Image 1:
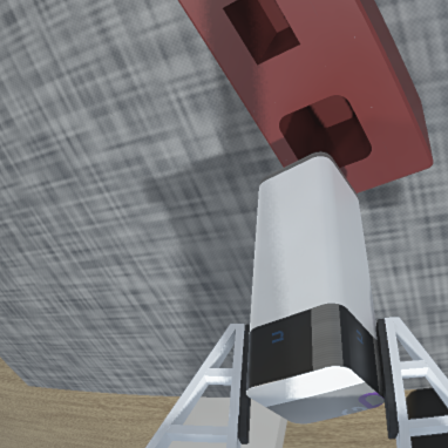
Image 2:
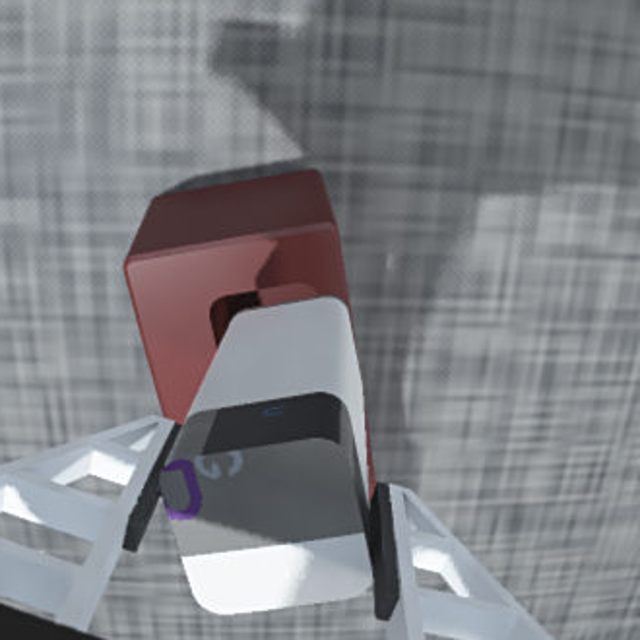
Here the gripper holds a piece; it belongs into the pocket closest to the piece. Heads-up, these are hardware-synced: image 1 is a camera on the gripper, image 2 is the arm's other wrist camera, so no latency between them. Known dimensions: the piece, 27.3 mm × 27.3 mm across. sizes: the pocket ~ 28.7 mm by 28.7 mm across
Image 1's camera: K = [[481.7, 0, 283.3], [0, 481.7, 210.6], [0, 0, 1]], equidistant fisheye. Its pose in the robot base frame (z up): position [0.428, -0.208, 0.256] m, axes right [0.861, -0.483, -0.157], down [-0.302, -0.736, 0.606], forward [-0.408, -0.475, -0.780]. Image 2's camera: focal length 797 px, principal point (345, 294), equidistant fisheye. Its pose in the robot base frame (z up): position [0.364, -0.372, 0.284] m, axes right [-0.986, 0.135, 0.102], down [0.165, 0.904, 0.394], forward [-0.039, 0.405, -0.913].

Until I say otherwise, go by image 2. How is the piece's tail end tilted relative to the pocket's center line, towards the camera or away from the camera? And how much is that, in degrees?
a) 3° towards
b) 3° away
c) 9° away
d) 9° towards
d
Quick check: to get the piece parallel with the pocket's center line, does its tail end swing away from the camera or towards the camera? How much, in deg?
away, 9°
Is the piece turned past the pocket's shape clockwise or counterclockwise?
counterclockwise
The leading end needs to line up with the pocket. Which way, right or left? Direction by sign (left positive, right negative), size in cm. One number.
0.62
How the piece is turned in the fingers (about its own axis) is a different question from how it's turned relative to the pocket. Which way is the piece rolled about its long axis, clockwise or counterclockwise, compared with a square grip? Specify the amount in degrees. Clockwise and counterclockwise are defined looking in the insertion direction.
counterclockwise, 28°
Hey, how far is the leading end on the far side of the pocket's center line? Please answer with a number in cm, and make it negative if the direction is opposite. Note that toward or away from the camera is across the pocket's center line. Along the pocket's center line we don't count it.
-0.67
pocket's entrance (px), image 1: (325, 137)
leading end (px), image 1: (309, 191)
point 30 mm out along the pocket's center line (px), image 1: (317, 181)
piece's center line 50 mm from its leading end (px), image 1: (314, 313)
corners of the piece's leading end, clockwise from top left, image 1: (254, 181), (325, 147), (362, 201), (295, 229)
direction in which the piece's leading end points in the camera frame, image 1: [0.01, -0.69, 0.72]
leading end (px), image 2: (297, 358)
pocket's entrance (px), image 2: (270, 339)
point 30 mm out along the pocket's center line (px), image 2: (272, 398)
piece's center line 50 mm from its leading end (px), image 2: (280, 454)
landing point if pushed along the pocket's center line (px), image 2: (292, 314)
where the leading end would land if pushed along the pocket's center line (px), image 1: (316, 156)
